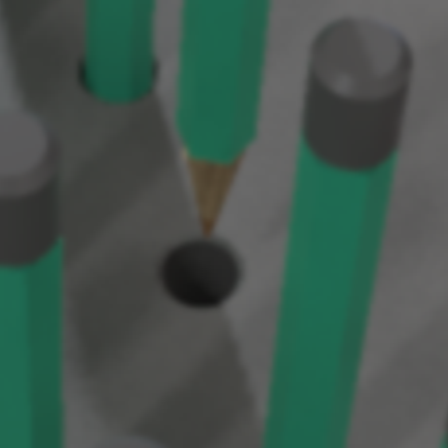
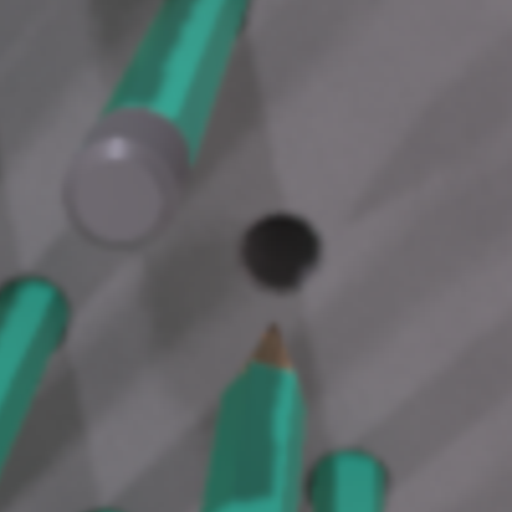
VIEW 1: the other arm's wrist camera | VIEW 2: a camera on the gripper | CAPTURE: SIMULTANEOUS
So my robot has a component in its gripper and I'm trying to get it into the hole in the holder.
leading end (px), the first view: (207, 233)
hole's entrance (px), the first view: (200, 270)
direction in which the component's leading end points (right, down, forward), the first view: [-0.03, 0.67, 0.74]
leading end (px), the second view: (273, 326)
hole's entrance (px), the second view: (280, 253)
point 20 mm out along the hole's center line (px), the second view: (270, 321)
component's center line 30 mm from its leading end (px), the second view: (255, 466)
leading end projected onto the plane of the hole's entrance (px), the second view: (279, 286)
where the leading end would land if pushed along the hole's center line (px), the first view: (202, 300)

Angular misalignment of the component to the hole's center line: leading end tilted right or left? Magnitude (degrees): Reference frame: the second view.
left, 0.2°

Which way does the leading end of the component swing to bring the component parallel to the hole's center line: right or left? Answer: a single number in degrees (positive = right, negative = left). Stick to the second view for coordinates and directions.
0.2

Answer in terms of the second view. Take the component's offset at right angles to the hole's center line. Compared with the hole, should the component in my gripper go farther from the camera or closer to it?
It should go closer to the camera.

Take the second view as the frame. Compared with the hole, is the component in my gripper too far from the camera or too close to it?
It's too far from the camera.

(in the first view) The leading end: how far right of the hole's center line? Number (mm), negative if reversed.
0

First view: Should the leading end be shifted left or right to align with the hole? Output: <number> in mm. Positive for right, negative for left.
0

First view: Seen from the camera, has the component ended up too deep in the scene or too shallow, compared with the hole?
Too shallow

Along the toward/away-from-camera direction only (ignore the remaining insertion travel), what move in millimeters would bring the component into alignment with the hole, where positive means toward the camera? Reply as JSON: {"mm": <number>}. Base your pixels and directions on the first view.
{"mm": -3}
